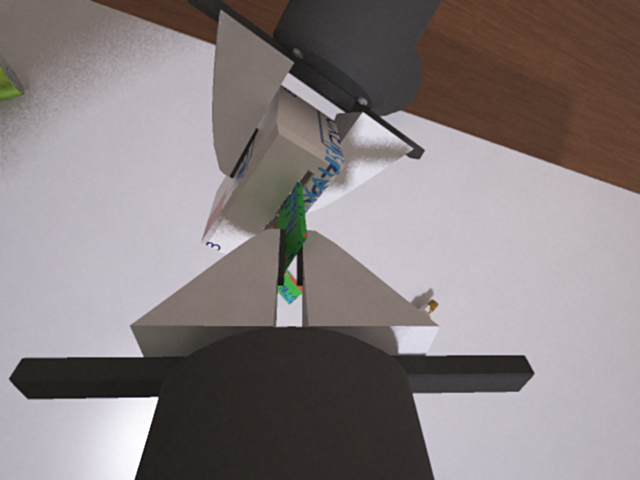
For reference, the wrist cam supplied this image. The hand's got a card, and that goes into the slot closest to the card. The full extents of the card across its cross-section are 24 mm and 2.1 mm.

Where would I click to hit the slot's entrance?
(293, 194)

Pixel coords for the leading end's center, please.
(287, 204)

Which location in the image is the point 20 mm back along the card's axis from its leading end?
(288, 237)

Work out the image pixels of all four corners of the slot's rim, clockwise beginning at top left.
(308, 171), (313, 174), (281, 216), (275, 213)

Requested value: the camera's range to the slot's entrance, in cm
14.6 cm

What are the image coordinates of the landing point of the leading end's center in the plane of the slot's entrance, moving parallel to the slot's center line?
(287, 202)

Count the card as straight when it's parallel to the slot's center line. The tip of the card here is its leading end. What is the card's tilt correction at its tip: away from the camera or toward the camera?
The tip needs 2° away from the camera.

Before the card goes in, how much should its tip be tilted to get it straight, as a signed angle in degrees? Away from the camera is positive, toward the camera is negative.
+2°

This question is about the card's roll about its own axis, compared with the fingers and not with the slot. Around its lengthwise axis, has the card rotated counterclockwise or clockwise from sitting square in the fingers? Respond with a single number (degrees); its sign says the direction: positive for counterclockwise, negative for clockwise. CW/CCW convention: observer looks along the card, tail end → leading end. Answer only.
-23

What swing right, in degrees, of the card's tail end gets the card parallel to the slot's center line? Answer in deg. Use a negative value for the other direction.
-3

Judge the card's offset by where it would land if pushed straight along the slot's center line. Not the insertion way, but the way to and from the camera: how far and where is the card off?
4.0 mm too far from the camera

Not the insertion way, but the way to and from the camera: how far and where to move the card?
4.0 mm closer to the camera

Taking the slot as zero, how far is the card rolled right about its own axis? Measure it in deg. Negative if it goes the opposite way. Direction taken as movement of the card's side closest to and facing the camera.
-8

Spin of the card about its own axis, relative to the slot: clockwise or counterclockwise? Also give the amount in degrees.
8° counterclockwise
